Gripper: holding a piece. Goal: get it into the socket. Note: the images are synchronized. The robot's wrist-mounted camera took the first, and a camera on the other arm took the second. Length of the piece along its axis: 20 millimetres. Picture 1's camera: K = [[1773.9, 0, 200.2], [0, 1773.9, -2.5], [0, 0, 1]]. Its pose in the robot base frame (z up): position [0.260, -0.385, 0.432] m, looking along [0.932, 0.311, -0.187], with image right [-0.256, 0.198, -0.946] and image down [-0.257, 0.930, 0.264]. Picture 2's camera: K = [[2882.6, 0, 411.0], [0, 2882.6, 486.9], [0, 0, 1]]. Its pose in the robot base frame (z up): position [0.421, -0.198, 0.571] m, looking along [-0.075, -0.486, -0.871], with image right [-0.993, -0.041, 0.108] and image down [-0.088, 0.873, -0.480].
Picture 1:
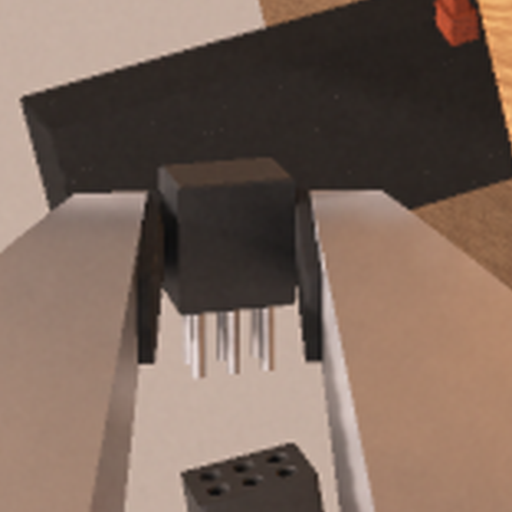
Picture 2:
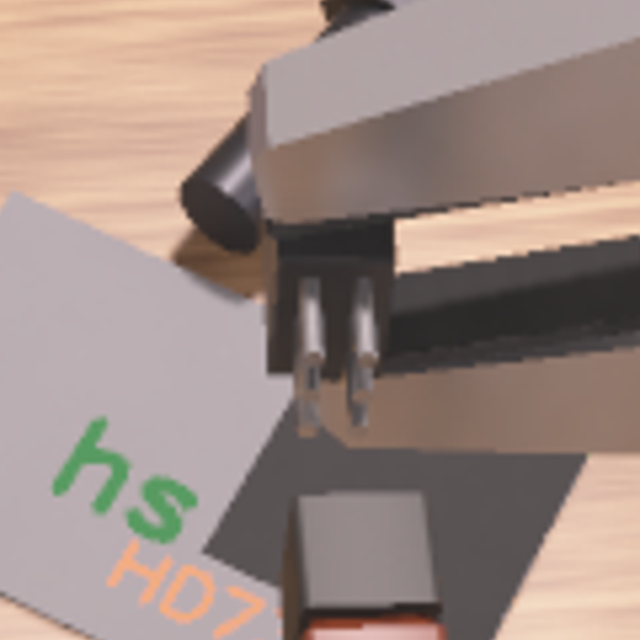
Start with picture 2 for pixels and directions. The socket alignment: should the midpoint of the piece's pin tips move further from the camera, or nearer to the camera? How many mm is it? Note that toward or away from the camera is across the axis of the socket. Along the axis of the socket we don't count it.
0.0 mm

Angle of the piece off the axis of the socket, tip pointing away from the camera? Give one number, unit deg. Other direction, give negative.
-9

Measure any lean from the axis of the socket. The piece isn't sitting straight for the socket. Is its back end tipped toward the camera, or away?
Away

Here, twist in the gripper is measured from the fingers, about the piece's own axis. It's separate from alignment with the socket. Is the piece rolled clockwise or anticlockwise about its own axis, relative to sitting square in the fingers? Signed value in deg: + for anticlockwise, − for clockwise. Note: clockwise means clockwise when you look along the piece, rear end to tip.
14

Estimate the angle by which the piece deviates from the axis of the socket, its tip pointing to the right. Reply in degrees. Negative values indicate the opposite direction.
-1

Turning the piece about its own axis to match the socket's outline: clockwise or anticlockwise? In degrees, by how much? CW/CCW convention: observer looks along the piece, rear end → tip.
0°
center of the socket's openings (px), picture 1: (248, 473)
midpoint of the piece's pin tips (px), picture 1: (228, 365)
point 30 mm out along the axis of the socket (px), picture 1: (196, 186)
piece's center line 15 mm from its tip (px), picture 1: (227, 218)
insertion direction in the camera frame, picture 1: [0.17, 0.97, 0.17]
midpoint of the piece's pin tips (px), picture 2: (336, 396)
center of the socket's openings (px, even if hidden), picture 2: (352, 544)
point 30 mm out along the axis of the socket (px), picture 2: (314, 176)
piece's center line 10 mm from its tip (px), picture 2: (329, 289)
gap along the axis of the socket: 11.5 mm
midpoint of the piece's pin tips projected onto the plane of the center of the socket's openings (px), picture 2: (351, 544)
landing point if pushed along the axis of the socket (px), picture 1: (248, 473)

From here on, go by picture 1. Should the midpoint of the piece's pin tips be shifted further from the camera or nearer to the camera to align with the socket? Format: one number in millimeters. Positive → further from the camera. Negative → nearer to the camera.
0.0

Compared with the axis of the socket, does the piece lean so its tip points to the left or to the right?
left

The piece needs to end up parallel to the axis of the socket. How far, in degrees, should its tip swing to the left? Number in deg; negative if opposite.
-9
